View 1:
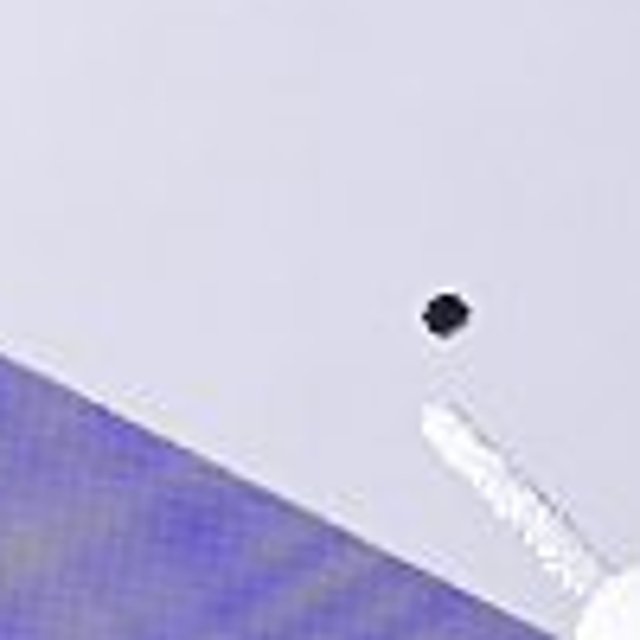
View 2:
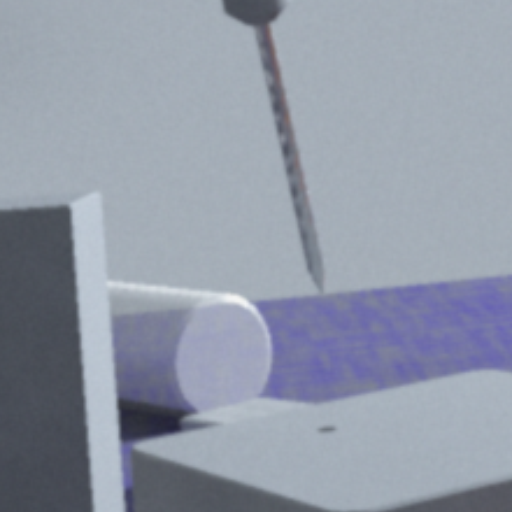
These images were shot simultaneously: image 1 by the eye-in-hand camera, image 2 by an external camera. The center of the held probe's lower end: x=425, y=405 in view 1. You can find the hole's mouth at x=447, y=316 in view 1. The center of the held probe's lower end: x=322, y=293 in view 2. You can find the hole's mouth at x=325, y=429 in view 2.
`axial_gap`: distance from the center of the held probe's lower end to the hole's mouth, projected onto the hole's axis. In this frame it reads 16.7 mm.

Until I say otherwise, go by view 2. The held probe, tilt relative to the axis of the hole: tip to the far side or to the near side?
far side
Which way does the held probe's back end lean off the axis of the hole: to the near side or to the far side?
near side
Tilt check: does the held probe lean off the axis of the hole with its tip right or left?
right
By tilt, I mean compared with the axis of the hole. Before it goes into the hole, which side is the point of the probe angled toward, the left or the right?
It's angled toward the right.
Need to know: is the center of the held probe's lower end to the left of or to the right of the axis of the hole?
right
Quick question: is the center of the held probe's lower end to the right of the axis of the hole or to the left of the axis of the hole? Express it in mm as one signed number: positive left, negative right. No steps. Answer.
-1
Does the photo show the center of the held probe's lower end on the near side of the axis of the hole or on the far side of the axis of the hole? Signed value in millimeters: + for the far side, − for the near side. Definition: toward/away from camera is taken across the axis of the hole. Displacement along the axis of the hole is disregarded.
0
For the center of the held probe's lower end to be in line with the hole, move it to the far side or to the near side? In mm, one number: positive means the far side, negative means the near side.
0
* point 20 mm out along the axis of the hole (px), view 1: x=422, y=445
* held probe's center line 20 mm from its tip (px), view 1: x=536, y=519
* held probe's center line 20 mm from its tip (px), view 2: x=289, y=146
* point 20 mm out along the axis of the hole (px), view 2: x=312, y=265
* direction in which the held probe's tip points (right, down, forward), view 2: [0.18, 0.94, 0.29]
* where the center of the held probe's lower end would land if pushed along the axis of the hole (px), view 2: x=333, y=429
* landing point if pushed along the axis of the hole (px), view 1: x=446, y=299
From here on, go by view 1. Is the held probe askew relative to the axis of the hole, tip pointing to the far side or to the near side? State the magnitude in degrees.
8° to the far side
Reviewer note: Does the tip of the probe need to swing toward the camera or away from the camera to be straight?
The tip needs to swing 8° toward the camera.
